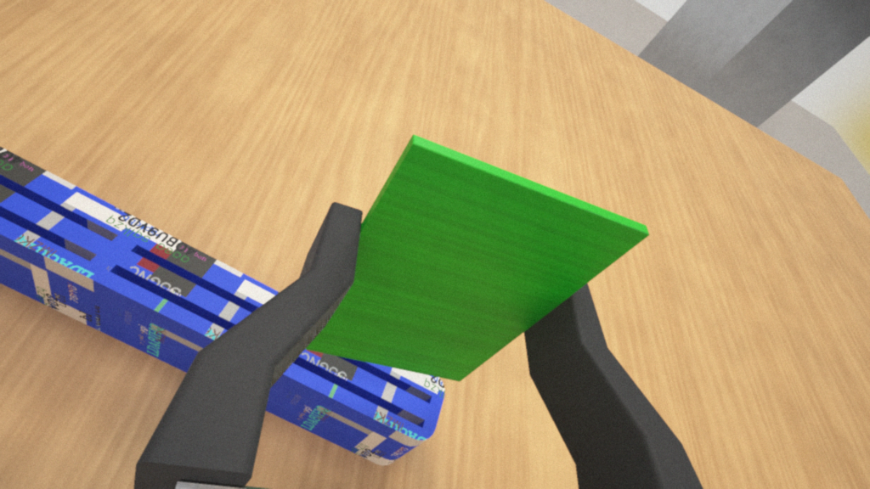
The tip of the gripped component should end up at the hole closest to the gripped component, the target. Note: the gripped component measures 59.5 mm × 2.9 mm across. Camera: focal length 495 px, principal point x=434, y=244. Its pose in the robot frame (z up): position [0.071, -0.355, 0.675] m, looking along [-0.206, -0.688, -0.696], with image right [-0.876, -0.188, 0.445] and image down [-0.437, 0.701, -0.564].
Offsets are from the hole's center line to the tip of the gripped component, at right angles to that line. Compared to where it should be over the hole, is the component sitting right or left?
left

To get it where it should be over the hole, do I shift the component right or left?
right

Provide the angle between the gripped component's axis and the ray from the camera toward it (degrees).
31.9

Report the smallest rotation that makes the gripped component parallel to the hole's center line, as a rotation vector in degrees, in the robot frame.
[0, 0, 0]

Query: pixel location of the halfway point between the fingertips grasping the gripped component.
x=452, y=270

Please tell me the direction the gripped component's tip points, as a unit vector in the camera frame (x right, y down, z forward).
[-0.44, 0.56, 0.70]

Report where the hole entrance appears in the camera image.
x=356, y=390

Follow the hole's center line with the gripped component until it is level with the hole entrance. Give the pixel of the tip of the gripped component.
x=352, y=393

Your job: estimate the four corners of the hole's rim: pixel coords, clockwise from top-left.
x=287, y=350, x=425, y=419, x=422, y=428, x=283, y=358

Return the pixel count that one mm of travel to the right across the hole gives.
2.5

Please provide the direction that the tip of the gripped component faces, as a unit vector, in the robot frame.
[0.00, 0.00, -1.00]

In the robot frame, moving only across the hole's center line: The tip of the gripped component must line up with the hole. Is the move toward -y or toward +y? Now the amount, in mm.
2 mm -y

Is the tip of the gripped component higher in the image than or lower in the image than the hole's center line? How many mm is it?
2 mm lower

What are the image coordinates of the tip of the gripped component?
x=381, y=361

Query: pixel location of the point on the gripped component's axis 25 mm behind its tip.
x=412, y=328

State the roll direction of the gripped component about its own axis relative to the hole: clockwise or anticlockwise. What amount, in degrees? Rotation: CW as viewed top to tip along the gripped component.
16.5 degrees anticlockwise

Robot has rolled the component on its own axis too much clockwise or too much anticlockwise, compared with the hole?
anticlockwise
